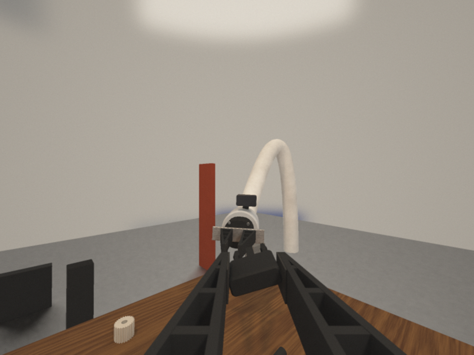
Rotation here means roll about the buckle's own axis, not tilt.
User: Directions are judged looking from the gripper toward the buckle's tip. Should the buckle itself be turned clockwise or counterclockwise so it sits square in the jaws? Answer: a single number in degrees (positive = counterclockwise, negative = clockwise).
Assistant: -16
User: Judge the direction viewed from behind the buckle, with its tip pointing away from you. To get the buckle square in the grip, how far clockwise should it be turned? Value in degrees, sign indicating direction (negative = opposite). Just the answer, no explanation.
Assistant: +16
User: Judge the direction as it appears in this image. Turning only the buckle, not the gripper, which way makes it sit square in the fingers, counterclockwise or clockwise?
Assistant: clockwise
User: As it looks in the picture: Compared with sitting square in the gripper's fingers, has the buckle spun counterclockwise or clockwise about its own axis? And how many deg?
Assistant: 16° counterclockwise
